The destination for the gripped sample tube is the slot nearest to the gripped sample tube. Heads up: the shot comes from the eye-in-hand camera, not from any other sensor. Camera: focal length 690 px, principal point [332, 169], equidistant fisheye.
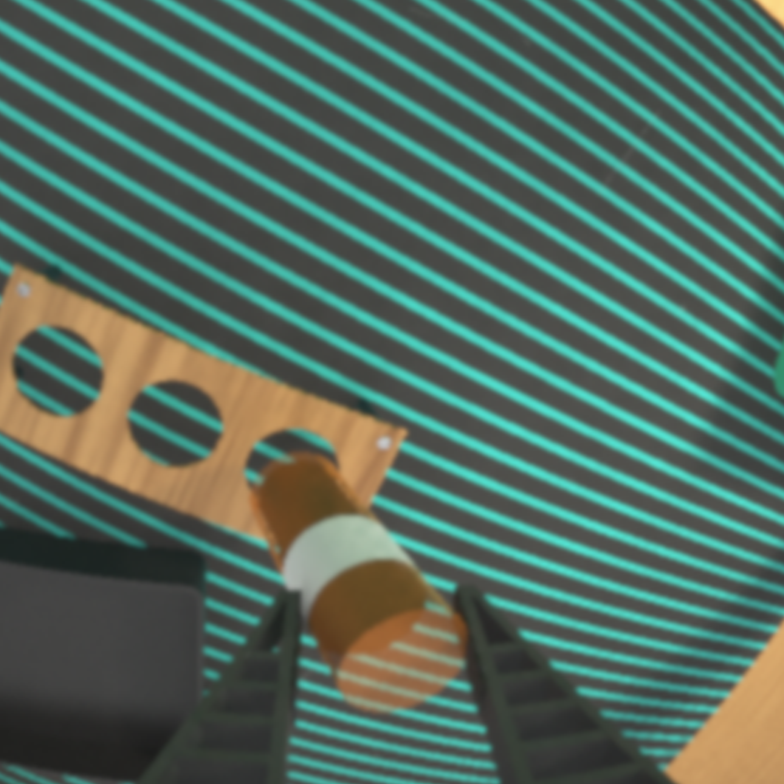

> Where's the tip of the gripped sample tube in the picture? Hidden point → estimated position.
[295, 493]

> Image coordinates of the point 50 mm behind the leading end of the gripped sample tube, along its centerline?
[355, 588]

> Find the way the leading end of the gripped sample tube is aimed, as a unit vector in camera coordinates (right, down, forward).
[-0.31, -0.02, 0.95]

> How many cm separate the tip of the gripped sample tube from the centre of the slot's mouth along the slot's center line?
1.25 cm

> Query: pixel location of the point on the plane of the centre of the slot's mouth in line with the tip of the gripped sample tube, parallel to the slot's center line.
[292, 474]

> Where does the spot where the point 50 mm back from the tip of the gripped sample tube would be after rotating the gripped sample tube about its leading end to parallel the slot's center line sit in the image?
[315, 591]

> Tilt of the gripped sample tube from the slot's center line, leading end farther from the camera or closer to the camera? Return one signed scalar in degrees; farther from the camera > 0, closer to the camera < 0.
-2

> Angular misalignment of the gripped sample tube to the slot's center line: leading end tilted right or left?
left

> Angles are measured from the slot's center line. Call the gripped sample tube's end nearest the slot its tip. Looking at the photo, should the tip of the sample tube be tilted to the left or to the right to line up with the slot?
To the right.
